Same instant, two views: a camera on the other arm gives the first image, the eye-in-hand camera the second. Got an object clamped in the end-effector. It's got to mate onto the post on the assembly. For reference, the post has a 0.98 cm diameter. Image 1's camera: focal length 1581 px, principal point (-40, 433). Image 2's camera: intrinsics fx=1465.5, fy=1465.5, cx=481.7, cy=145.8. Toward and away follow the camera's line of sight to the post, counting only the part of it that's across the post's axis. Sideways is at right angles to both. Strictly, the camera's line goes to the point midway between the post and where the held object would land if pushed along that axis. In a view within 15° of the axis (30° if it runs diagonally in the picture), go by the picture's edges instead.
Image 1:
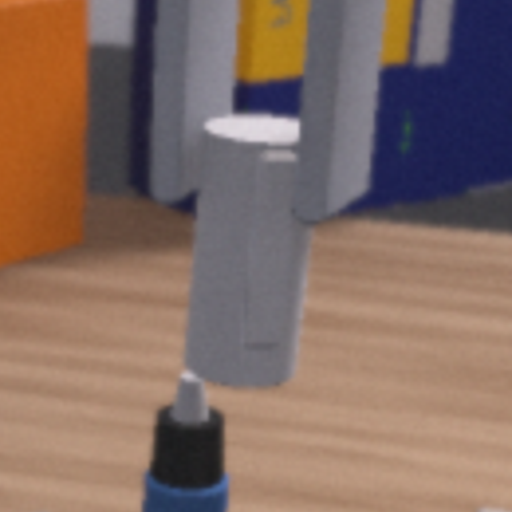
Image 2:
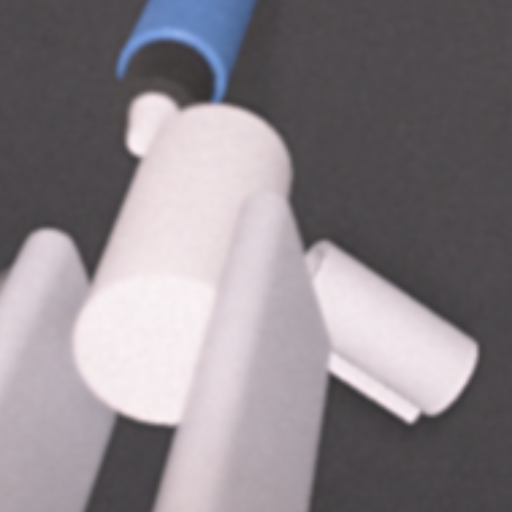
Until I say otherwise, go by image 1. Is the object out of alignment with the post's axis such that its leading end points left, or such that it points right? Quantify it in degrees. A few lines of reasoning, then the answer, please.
Leading end at (238, 368)
20 mm back along its center line: (255, 211)
If it were straight, that would be at (249, 211)
The difference has a component of 5.9 px right
At about 8.55 px/mm, that's 5.9 / 8.55 = 0.7 mm
Its tail end leans asin(0.7 / 20) = 2° that way, so its leading end points left
=> 2 degrees left
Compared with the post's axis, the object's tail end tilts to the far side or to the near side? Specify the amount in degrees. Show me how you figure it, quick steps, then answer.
If it were straight, the object would be seen about 69° from end-on
It's seen about 69° from end-on
Its tail end leans 69 - 69 = 0°
=> 0 degrees
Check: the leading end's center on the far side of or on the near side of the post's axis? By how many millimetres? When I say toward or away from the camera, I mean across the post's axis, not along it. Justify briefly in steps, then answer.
Image 1: leading end at (238, 368), post at (192, 376)
Image 2: leading end at (218, 169), post at (143, 142)
Let g be the gap along the axis, d the offset away from image 1's camera, and s the offset to the right in image 1
s ≈ 5.7 mm
In image 1 it looks 1.3 mm out along the axis: 0.93 g + 0.37 d - 0.01 s = 1.3
In image 2 it looks 7.4 mm across the axis (right is positive): -0.87 d + 0.49 s = 7.4
Solving: g = 3.6 mm, d = -5.3 mm
=> 5.3 mm to the near side
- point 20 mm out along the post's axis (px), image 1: (200, 225)
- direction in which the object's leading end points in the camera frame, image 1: [-0.03, 0.92, 0.40]
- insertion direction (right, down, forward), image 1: [0.01, 0.91, 0.41]
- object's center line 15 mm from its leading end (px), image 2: (194, 251)
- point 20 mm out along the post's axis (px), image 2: (95, 254)
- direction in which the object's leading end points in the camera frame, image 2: [-0.02, -0.45, 0.89]
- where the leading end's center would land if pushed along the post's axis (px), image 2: (224, 152)
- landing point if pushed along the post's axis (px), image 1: (237, 394)
